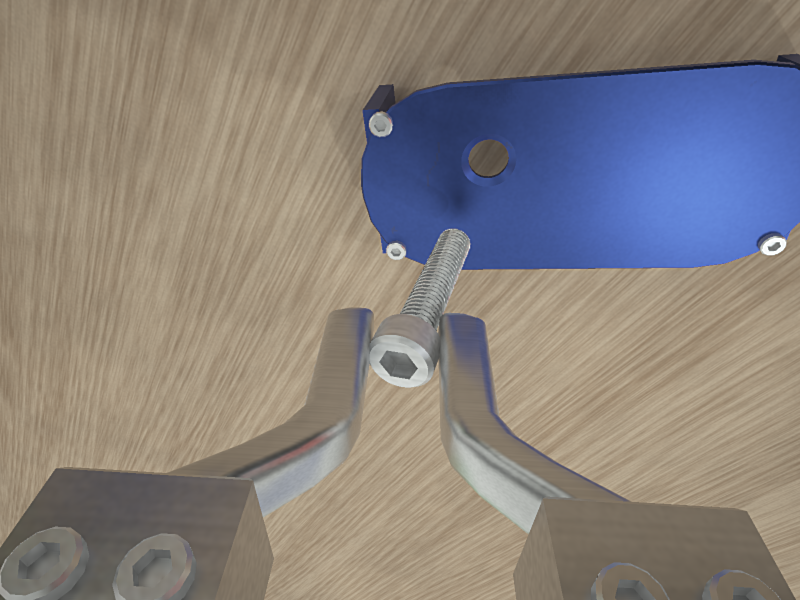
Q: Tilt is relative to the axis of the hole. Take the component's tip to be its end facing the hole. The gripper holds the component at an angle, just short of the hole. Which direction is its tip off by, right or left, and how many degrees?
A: Right, 11 degrees
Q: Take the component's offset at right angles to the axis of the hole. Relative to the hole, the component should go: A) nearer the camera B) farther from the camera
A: A
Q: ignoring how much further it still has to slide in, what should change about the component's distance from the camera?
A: make it closer
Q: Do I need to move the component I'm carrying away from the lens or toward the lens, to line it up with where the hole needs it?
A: I need to move it toward the lens.
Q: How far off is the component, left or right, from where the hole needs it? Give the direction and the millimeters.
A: 5.4 mm left
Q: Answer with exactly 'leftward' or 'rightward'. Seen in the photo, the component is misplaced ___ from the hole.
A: leftward
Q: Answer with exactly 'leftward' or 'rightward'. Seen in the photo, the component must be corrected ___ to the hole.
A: rightward
